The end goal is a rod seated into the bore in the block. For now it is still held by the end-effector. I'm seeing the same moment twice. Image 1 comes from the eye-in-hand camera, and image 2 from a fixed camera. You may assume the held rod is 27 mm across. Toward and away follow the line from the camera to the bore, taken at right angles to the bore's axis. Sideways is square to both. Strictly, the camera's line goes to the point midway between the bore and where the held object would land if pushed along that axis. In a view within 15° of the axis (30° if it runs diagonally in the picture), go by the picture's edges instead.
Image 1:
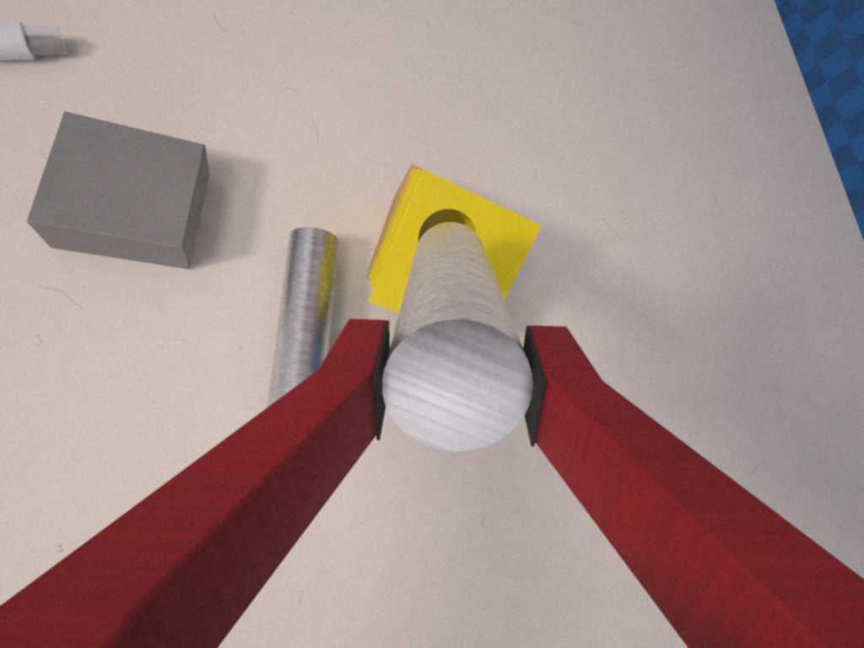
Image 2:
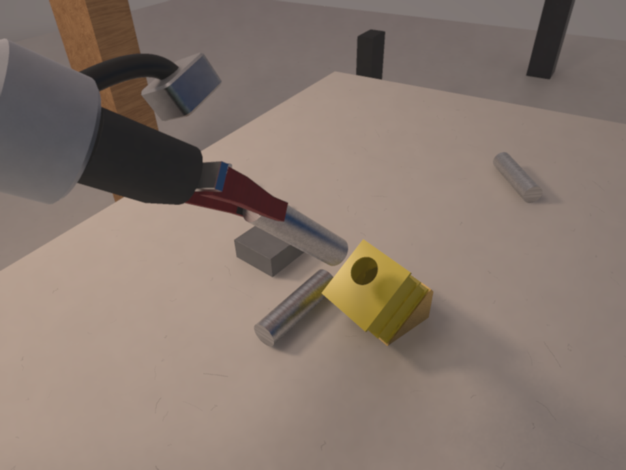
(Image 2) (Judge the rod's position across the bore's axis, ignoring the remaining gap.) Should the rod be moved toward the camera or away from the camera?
toward the camera
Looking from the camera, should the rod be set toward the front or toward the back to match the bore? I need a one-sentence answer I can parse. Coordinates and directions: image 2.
It should be set toward the front.
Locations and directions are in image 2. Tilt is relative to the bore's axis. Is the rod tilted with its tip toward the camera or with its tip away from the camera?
It's tilted 7° with its tip toward the camera.
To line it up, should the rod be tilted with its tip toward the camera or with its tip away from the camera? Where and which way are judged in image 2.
Tilt it 7° with its tip away from the camera.
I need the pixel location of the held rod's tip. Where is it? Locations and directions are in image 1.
[450, 257]
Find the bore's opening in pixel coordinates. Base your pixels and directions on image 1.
[447, 239]
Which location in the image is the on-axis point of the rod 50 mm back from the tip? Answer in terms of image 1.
[452, 298]
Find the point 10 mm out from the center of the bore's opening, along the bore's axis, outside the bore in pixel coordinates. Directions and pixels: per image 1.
[451, 242]
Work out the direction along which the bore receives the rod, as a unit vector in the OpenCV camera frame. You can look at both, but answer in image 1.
[-0.13, -0.33, 0.93]
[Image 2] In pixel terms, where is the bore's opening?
[364, 270]
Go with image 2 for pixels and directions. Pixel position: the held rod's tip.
[335, 251]
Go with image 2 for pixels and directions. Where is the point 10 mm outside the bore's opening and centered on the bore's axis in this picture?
[359, 267]
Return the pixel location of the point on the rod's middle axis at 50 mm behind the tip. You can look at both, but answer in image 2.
[299, 231]
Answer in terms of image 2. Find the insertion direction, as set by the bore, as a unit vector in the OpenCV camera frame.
[0.50, 0.39, 0.77]
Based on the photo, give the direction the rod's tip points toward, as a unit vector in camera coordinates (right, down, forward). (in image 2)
[0.63, 0.37, 0.68]
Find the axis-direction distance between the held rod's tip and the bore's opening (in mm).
47 mm
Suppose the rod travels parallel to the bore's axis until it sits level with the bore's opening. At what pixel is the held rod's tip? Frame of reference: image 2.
[358, 269]
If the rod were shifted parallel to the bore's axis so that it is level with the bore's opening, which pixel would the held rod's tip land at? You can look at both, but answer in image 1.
[434, 238]
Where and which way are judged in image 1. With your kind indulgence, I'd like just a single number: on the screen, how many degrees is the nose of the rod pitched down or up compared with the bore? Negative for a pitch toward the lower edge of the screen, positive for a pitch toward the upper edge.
+2°
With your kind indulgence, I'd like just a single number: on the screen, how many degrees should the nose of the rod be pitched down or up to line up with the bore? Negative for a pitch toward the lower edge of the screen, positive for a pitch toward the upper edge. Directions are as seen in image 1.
-2°
